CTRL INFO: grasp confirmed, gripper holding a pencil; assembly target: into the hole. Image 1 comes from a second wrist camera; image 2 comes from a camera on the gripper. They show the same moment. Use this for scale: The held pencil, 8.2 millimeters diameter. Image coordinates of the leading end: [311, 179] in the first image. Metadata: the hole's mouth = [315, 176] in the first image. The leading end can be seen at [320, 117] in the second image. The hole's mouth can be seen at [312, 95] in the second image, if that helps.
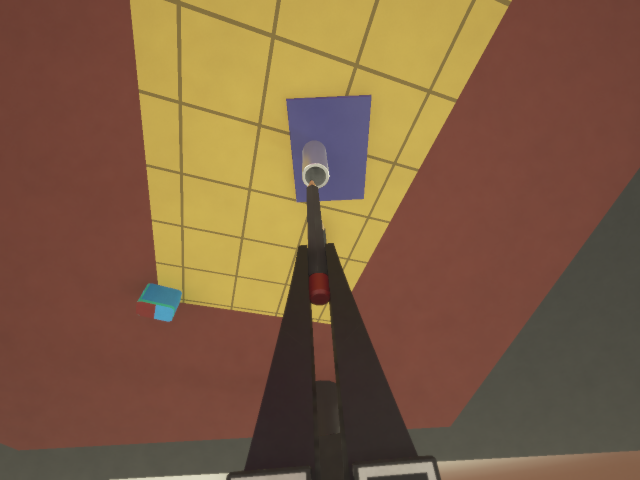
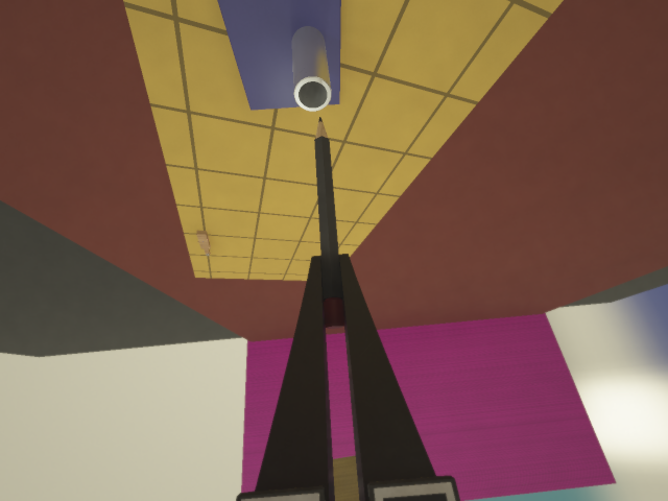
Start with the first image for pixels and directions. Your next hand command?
Swing the pencil's tail end 3° farther from the camera, pivoting on its leading end. Move the pencil 2.8 mm right and 3.7 mm farther from the camera. Then push it straight in.

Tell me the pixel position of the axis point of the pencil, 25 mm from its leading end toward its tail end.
[312, 197]

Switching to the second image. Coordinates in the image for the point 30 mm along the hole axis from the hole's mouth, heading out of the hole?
[316, 137]

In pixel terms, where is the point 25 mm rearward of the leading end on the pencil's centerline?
[323, 157]

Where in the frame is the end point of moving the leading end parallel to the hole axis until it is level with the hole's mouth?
[318, 101]

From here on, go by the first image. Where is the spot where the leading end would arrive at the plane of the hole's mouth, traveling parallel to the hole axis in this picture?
[311, 171]
